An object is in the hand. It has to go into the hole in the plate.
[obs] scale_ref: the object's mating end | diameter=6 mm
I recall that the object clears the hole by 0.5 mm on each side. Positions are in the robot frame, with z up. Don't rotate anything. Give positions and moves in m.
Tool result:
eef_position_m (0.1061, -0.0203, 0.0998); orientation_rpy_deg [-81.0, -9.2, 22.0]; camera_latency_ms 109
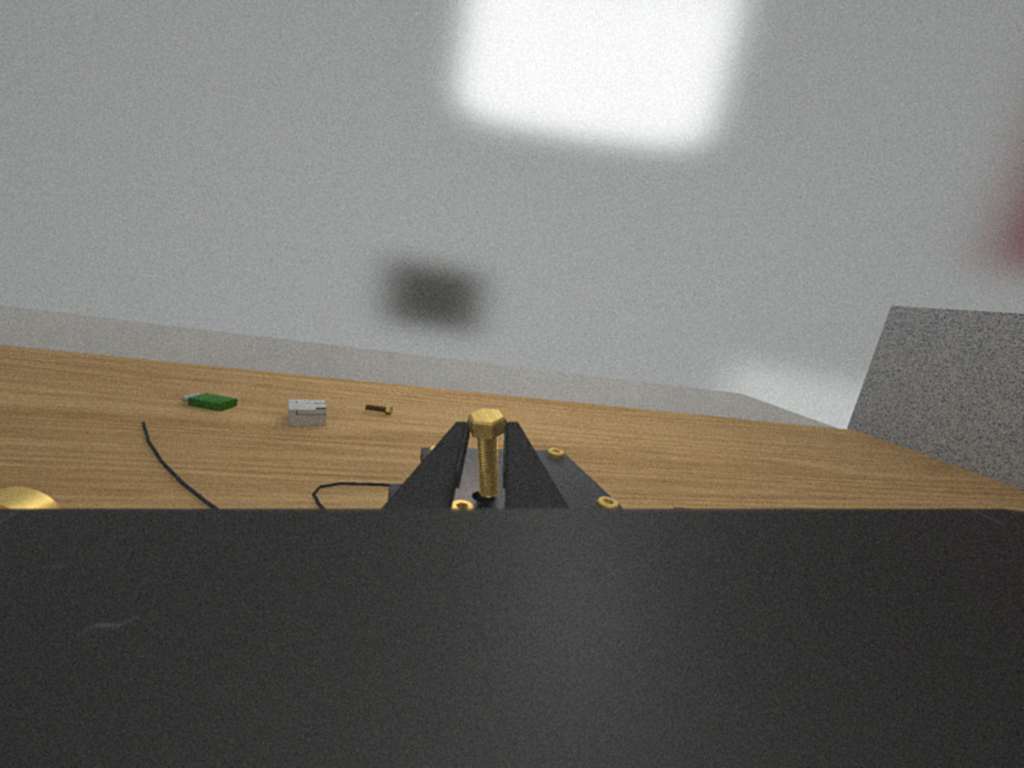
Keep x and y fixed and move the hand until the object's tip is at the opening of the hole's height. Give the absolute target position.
(0.1061, -0.0203, 0.0990)
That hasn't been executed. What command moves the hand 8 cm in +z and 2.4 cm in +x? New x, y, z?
(0.1301, -0.0203, 0.1798)
